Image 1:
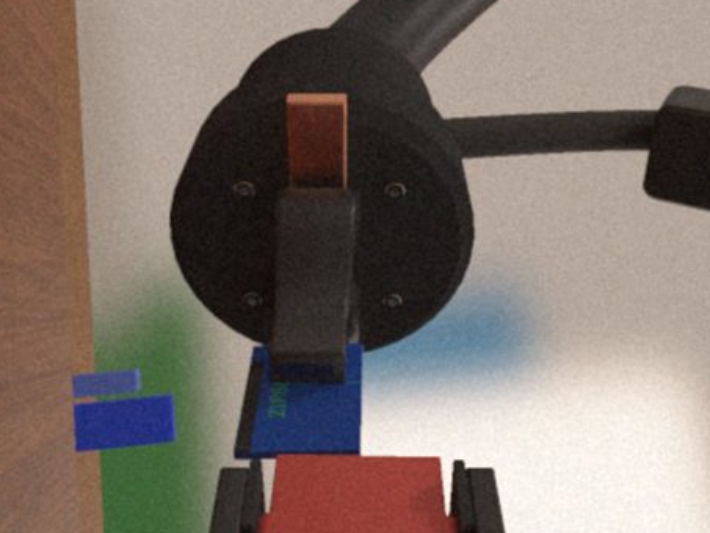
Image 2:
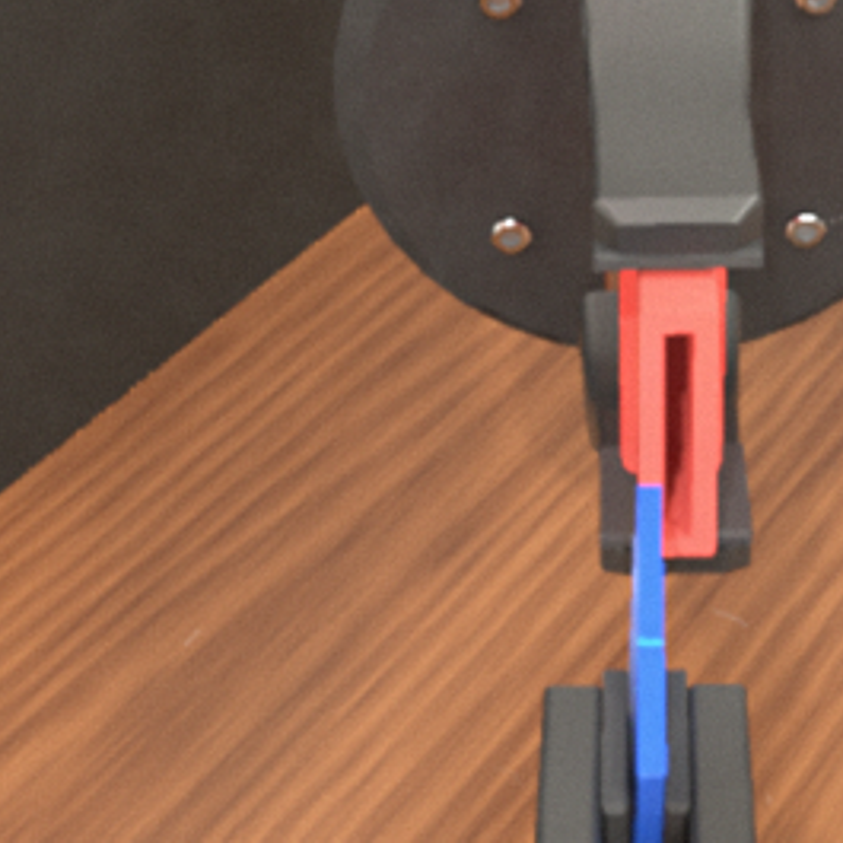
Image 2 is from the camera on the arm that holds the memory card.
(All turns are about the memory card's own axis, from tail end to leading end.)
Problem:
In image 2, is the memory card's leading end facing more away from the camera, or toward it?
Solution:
Away
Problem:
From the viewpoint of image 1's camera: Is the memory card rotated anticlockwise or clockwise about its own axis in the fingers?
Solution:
Anticlockwise
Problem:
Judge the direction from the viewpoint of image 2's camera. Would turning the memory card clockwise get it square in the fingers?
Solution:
No
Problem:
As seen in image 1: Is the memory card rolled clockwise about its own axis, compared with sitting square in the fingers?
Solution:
No
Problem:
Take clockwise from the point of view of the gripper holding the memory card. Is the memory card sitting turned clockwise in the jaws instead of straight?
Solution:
Yes
